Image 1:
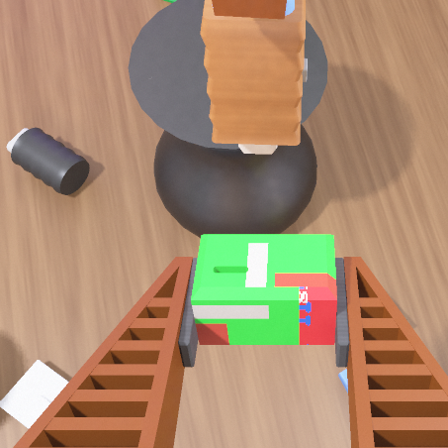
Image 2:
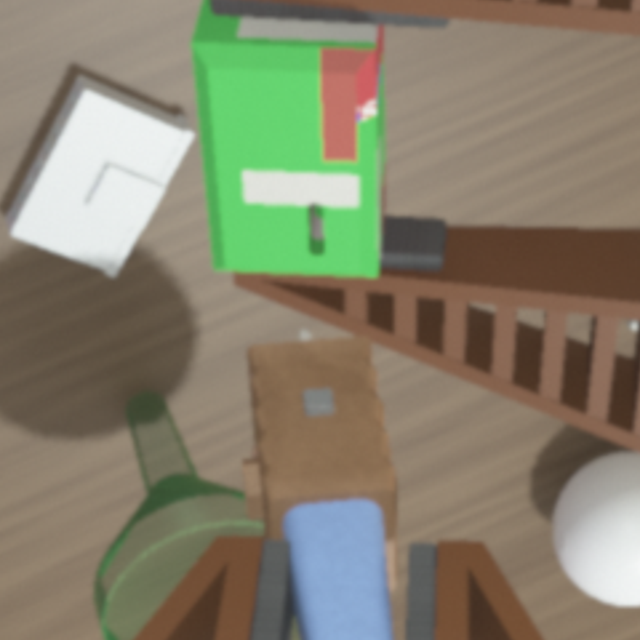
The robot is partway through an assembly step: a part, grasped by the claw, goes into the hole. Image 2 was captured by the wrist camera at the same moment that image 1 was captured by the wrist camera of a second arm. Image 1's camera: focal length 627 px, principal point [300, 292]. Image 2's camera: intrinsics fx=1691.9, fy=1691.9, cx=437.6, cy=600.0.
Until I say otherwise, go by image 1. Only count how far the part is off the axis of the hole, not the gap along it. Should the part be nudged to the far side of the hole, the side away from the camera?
Yes

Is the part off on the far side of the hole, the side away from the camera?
No

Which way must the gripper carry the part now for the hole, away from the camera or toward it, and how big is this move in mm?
Away from the camera, 2.7 mm.

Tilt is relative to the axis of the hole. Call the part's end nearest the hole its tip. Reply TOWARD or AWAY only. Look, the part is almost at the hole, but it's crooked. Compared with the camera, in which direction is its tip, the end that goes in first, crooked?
AWAY

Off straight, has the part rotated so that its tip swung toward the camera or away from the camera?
Away from the camera

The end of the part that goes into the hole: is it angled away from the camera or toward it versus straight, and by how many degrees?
Away from the camera, 11°

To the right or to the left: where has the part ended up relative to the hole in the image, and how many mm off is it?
To the right, 6.8 mm
